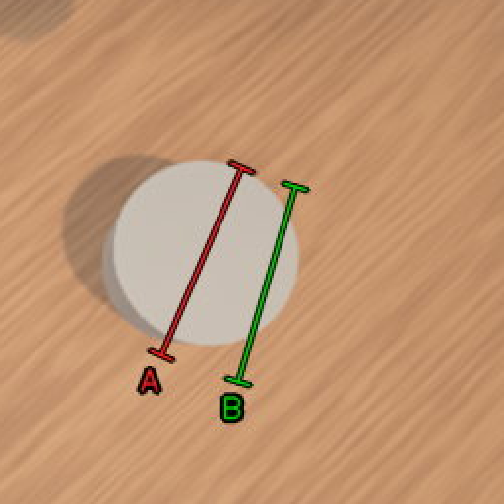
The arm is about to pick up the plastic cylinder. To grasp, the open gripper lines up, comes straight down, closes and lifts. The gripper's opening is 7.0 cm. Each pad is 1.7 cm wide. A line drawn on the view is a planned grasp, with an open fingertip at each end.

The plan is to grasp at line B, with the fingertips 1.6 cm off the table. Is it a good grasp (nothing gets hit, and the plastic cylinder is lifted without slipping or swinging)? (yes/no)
no
